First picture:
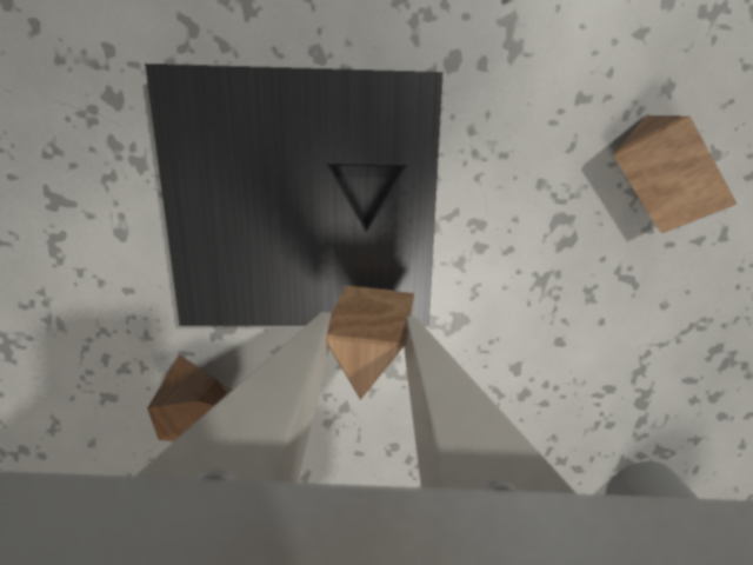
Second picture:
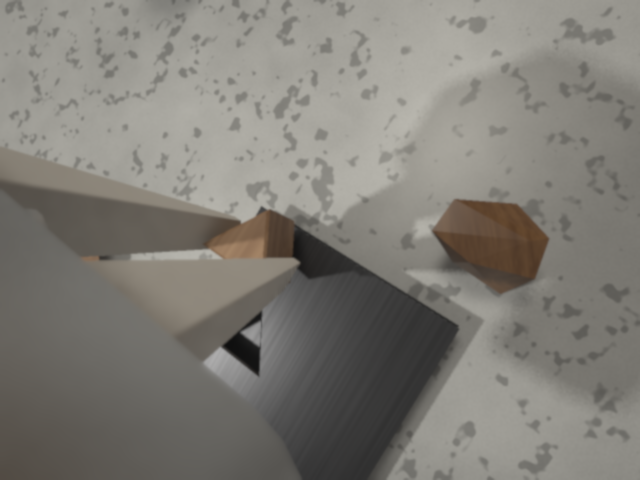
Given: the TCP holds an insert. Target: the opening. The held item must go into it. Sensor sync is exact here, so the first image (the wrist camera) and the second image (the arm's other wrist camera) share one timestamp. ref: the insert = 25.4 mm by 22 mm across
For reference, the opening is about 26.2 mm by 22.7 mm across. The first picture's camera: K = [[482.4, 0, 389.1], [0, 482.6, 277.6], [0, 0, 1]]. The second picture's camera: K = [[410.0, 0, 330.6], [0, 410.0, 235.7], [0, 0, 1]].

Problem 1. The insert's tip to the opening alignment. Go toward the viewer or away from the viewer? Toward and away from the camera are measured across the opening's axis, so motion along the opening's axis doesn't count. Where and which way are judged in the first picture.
Toward
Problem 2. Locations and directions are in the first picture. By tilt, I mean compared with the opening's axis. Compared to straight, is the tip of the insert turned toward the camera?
Yes
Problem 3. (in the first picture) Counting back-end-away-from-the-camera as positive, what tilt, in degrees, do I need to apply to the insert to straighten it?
-3 degrees
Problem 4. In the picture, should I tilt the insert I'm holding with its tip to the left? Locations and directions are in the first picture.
Yes
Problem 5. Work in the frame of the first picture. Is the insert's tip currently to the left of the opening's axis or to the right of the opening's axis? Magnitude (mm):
2.6 mm right
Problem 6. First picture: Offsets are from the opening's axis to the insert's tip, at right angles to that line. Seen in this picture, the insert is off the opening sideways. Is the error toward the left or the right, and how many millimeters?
Toward the right, 2.6 mm
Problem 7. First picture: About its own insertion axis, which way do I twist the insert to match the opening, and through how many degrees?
Counterclockwise, through 2 degrees.
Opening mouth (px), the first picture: (366, 188)
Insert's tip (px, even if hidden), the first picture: (379, 306)
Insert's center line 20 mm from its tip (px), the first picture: (371, 332)
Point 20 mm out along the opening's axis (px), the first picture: (366, 197)
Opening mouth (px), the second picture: (243, 341)
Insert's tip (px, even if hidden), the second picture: (275, 250)
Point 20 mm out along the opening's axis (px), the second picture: (218, 348)
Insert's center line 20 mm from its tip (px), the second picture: (261, 248)
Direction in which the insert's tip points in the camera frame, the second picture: [0.13, 0.07, 0.99]
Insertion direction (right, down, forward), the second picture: [0.28, 0.11, 0.95]
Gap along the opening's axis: 8.2 mm
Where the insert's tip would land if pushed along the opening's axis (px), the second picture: (283, 252)
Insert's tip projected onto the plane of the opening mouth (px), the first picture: (378, 298)
